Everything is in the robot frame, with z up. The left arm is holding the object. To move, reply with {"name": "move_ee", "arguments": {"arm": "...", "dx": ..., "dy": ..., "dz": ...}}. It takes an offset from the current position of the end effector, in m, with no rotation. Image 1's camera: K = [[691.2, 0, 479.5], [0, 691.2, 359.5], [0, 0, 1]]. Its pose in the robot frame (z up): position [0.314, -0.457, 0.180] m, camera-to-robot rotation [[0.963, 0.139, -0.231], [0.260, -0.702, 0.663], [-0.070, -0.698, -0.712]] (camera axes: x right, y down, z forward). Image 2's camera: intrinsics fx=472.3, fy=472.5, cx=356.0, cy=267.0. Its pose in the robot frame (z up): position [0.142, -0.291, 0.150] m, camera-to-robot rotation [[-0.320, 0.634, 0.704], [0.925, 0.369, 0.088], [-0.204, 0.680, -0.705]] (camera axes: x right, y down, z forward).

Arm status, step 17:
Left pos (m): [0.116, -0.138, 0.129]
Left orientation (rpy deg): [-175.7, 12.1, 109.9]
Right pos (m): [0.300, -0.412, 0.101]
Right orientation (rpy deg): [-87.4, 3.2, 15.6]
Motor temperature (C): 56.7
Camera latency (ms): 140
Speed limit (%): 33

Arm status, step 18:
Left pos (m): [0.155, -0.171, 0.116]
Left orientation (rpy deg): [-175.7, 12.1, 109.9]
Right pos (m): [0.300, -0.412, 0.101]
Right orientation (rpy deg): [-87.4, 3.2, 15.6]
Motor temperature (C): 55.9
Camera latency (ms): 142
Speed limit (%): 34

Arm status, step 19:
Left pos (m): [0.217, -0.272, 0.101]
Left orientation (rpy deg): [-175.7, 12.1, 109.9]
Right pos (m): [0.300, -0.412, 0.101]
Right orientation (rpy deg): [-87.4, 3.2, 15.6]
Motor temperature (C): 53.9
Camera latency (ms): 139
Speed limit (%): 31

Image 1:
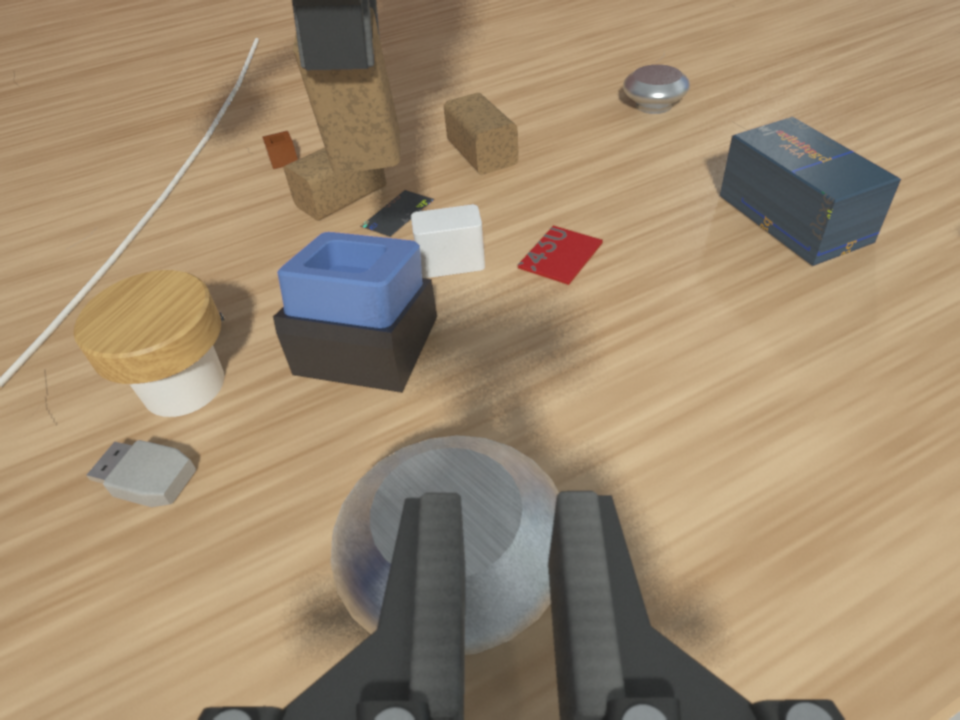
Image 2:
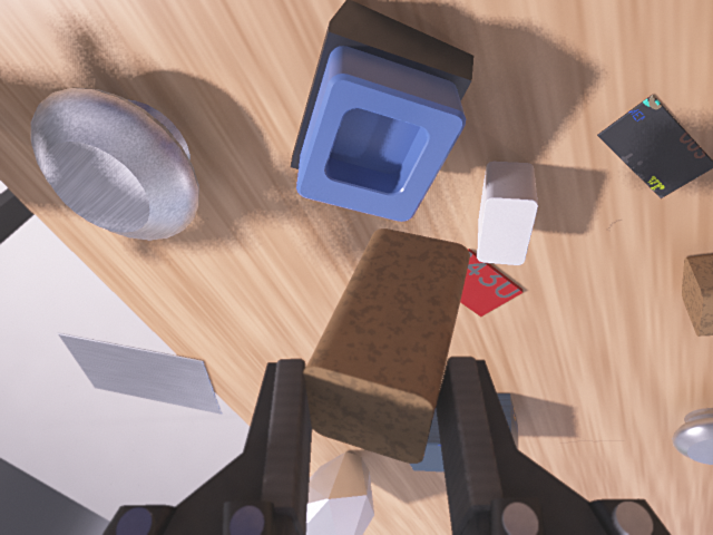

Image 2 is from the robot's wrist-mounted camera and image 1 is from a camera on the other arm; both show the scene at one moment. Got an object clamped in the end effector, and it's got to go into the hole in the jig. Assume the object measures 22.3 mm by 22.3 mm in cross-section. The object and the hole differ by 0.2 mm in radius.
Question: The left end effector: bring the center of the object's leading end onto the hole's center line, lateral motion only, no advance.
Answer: {"name": "move_ee", "arguments": {"arm": "left", "dx": -0.006, "dy": -0.011, "dz": 0.003}}
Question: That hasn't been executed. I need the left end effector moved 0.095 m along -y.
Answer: {"name": "move_ee", "arguments": {"arm": "left", "dx": 0.000, "dy": -0.095, "dz": 0.000}}
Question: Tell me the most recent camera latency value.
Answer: 139 ms
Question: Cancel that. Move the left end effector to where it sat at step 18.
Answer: {"name": "move_ee", "arguments": {"arm": "left", "dx": -0.062, "dy": 0.101, "dz": 0.015}}
